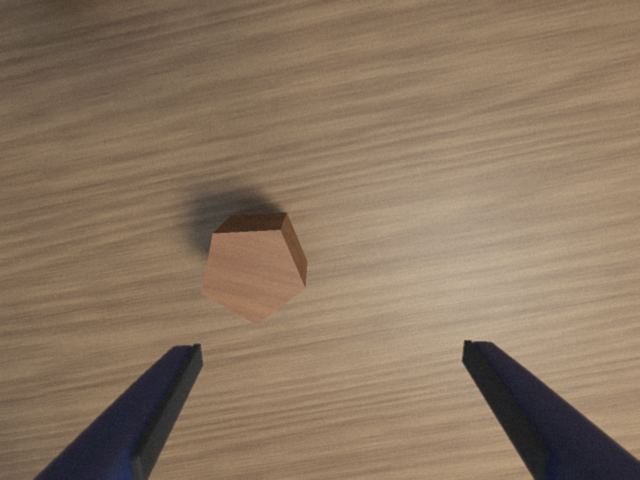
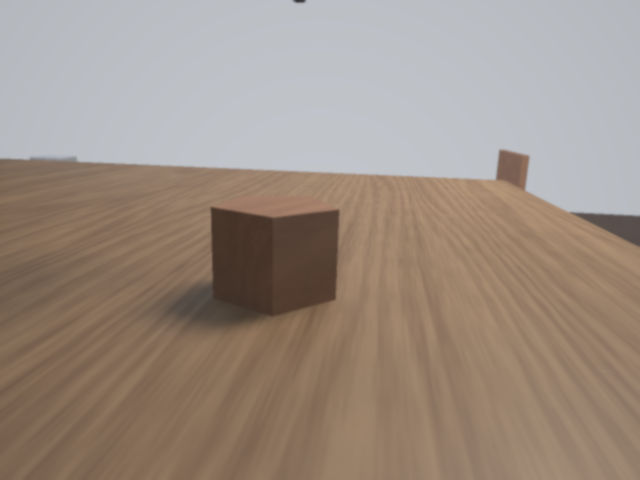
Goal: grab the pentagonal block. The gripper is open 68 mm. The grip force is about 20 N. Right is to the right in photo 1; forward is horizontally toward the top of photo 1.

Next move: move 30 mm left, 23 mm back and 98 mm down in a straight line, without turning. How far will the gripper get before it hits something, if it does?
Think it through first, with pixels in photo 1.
Path of the gripper's tip: (332, 352) to (268, 284)
Height above the table: 147 mm to 48 mm
Nothing is in the way.
Answer: All the way
